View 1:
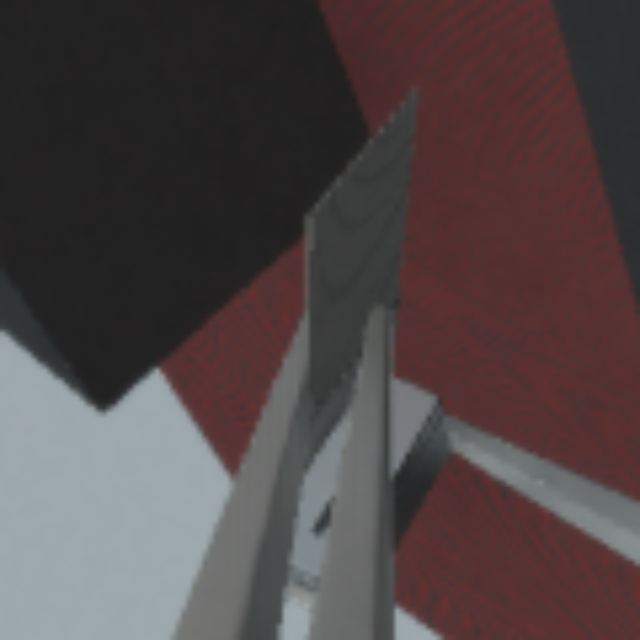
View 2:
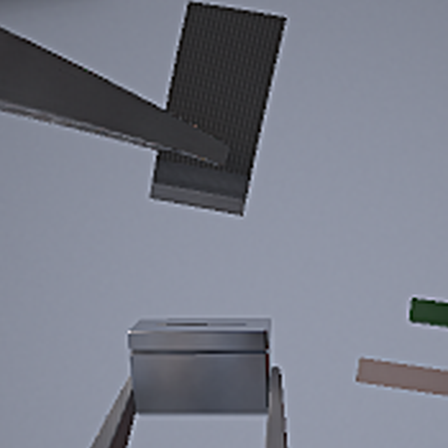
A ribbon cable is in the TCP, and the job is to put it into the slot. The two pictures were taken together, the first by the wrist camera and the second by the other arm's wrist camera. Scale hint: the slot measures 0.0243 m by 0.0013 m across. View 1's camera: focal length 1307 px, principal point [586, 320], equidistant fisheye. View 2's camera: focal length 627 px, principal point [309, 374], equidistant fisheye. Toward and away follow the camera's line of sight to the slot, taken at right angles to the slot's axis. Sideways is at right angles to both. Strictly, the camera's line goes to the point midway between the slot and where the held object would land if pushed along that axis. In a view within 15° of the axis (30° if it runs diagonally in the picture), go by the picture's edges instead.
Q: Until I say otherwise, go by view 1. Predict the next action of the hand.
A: Tilt the ribbon cable's back end 12 degrees to the left and 5 degrees toward the viewer, pivoting on its tip. Shift the ribbon cable 4.0 mm to the left and 3.2 mm away from the viewer. Then guide it straight in.

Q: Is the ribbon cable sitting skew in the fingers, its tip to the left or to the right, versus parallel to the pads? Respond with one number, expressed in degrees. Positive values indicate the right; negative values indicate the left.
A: -9

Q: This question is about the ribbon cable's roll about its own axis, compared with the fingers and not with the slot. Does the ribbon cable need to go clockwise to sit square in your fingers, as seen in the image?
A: No
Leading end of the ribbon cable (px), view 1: [352, 398]
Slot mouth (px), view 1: [352, 471]
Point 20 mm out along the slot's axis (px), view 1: [332, 422]
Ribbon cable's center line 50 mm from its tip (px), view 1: [365, 149]
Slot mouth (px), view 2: [200, 324]
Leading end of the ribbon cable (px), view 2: [195, 206]
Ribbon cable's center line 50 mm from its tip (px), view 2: [237, 9]
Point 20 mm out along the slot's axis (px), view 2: [196, 249]
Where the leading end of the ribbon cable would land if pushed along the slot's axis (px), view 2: [200, 329]
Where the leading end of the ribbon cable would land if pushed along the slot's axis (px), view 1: [381, 479]

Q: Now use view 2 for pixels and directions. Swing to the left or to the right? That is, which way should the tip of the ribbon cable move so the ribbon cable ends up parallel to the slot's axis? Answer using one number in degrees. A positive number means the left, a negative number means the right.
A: -12
